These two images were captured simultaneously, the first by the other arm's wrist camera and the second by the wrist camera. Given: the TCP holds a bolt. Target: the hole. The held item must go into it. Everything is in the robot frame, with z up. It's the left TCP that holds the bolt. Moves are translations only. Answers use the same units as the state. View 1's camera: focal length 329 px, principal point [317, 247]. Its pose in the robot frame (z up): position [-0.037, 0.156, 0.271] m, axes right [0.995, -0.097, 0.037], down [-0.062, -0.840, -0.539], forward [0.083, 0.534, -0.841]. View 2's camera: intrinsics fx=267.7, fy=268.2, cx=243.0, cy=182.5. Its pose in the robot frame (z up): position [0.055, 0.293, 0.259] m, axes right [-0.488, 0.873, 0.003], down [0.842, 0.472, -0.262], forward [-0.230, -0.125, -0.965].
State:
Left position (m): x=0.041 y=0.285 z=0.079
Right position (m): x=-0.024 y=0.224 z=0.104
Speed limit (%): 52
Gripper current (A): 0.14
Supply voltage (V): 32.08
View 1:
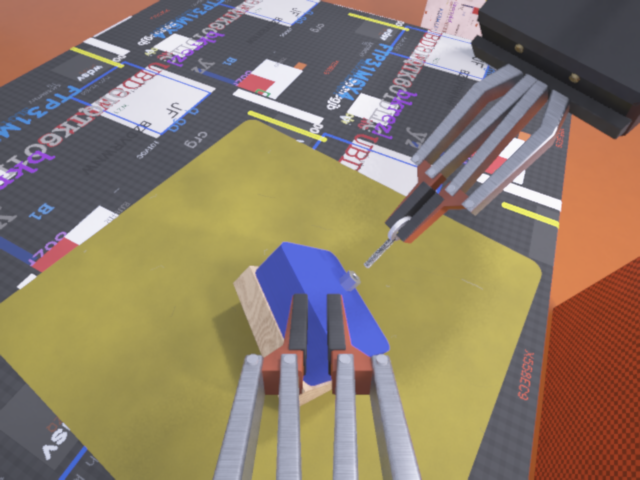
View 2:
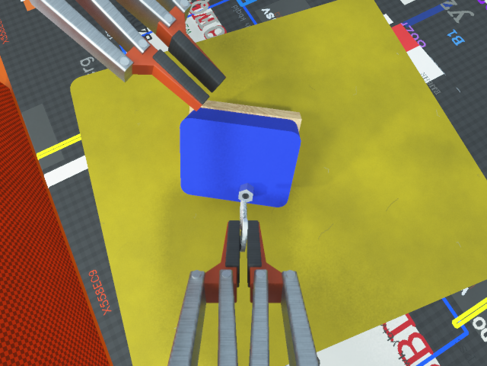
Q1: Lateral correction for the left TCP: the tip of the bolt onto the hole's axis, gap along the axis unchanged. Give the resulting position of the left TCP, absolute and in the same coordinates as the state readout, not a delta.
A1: x=0.043 y=0.287 z=0.076
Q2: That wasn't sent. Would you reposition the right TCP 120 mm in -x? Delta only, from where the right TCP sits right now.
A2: x=-0.120 y=0.000 z=0.000
